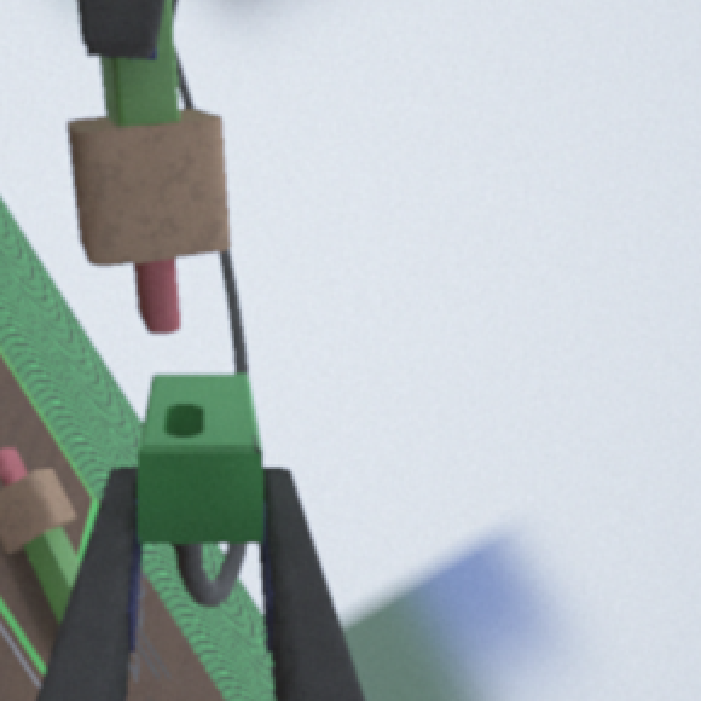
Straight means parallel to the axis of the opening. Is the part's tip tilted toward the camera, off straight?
No.
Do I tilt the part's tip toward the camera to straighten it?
Yes.
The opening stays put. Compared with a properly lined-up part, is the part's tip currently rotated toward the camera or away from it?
The tip is rotated 5.0° away from the camera.
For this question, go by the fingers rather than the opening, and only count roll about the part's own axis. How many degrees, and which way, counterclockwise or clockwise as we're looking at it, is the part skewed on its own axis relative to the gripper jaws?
12.1 degrees counterclockwise
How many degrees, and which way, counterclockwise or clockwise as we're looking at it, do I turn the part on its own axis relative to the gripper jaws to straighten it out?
12.1 degrees clockwise
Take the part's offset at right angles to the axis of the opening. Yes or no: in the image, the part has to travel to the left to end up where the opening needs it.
No
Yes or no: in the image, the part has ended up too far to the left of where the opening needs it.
Yes
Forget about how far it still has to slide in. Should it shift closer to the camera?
No
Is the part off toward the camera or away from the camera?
toward the camera
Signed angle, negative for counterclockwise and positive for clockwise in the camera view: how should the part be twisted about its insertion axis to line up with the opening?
12.5°
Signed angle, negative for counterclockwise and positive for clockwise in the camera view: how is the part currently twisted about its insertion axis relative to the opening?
-12.5°
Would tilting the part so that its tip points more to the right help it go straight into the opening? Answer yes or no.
no
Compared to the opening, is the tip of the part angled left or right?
Right.
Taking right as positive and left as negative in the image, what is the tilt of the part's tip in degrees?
4.5°
